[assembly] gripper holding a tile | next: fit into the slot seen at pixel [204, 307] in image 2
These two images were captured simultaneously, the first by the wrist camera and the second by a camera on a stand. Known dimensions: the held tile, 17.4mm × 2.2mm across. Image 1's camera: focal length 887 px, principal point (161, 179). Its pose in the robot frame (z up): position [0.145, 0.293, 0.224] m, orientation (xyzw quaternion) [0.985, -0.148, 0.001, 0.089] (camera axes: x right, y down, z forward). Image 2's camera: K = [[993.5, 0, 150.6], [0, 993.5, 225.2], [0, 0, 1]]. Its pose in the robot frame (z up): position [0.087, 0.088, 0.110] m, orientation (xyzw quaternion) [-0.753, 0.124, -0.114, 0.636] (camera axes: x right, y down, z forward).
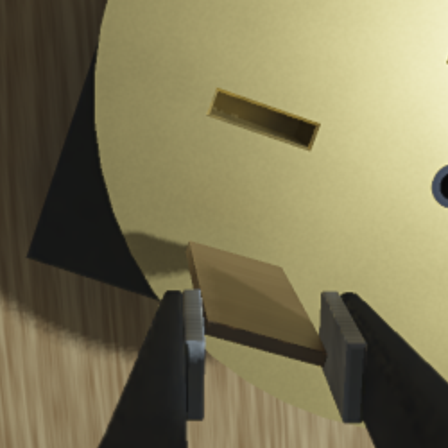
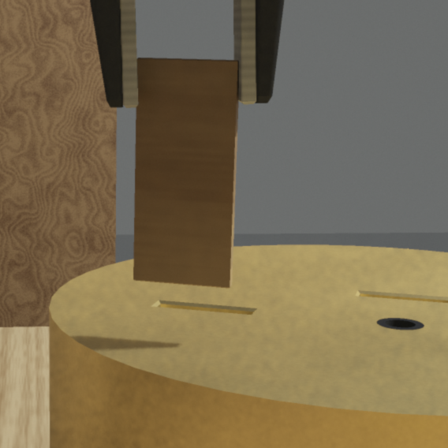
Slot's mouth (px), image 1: (263, 119)
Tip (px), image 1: (233, 259)
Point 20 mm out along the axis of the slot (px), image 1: (281, 133)
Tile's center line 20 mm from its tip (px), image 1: (248, 296)
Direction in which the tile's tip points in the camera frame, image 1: [-0.03, -0.21, 0.98]
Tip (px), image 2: (182, 283)
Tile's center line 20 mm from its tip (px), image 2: (185, 171)
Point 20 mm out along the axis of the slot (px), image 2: (206, 209)
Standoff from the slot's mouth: 10.4 mm
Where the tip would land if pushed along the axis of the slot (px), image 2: (181, 340)
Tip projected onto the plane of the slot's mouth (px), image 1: (227, 244)
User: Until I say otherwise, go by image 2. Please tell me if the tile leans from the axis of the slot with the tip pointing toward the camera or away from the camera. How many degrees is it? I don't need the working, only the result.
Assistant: 2° away
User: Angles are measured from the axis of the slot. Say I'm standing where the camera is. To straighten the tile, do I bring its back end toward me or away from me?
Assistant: Away
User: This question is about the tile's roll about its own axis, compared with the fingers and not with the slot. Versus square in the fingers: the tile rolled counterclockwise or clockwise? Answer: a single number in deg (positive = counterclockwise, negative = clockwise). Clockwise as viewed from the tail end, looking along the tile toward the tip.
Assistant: -16
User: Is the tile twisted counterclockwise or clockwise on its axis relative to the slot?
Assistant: Counterclockwise
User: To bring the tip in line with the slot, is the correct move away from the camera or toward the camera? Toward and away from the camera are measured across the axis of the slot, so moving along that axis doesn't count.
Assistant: Away
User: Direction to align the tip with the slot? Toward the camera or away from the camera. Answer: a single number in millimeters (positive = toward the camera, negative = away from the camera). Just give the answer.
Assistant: -24.4
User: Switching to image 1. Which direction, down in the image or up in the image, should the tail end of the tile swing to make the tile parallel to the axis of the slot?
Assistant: Up
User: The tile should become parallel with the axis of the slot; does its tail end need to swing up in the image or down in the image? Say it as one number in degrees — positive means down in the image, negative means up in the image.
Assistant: -2
